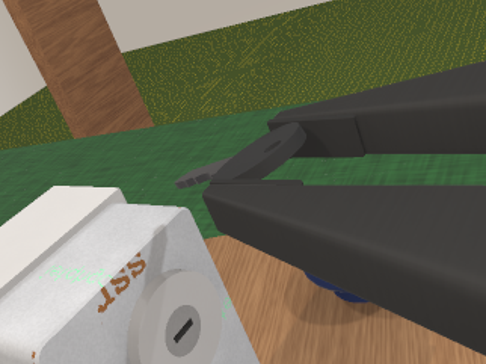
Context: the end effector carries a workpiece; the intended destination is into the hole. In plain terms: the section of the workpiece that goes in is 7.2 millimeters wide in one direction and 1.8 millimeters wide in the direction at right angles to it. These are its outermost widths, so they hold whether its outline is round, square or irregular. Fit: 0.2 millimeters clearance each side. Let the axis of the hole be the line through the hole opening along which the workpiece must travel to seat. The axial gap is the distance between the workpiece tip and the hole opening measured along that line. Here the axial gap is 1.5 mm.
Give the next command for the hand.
Swing the workpiece's back end 5° toward the bottom of the picture and 20° away from the viewer, pivoting on its leading end. Shift the workpiece 37 mm toward the bottom of the picture and 11 mm away from the viewer. Then push it straight in.
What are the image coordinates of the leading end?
x=178, y=183
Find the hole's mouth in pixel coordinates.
x=183, y=330
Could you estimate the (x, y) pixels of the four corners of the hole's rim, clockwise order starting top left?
x=190, y=317, x=193, y=323, x=176, y=344, x=173, y=338
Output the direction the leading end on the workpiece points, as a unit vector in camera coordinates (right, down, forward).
[-0.52, 0.16, 0.84]
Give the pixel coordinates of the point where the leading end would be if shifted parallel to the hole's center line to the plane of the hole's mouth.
x=174, y=183
